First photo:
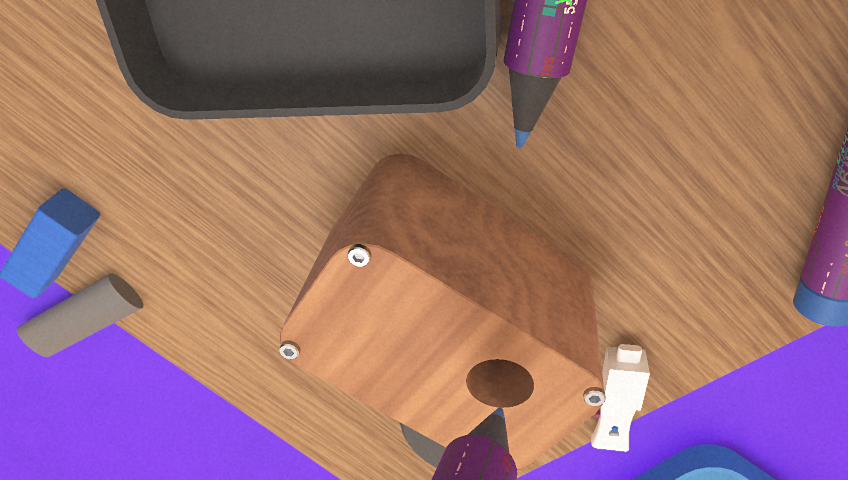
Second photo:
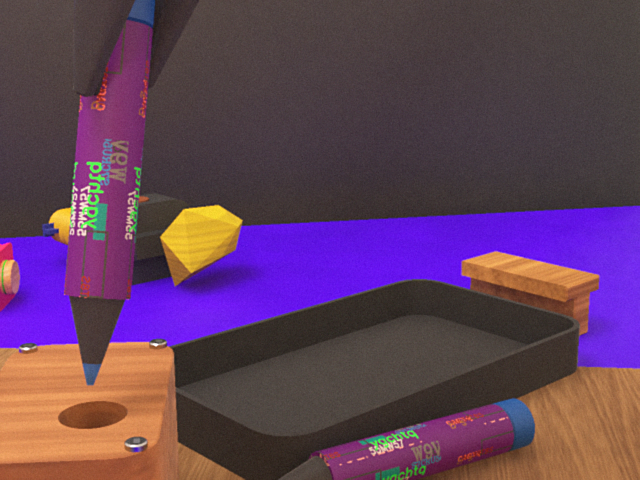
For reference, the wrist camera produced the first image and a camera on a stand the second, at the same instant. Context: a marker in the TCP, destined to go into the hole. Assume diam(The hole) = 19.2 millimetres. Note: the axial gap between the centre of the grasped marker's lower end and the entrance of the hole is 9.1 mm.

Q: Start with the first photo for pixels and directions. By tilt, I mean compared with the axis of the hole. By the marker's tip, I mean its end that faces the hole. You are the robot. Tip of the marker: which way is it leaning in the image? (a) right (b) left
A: a
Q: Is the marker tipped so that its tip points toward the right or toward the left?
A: Its tip points toward the right.
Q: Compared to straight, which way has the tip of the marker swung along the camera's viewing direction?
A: Away from the camera
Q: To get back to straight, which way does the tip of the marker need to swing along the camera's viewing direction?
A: Toward the camera
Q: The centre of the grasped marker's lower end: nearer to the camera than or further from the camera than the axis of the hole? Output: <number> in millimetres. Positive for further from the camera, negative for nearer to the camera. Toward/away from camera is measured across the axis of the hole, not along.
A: +0.6
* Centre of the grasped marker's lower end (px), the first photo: (500, 410)
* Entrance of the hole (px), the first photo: (499, 384)
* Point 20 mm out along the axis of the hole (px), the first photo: (495, 440)
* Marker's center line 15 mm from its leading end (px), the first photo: (488, 443)
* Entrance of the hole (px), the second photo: (93, 414)
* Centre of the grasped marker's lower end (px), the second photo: (90, 385)
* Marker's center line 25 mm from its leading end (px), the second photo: (97, 295)
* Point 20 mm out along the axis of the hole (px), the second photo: (88, 347)
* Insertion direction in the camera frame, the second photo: [0.01, 0.97, 0.24]
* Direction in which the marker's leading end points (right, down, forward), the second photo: [-0.08, 1.00, -0.03]
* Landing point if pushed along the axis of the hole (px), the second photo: (92, 415)
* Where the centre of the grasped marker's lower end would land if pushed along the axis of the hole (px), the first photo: (502, 385)
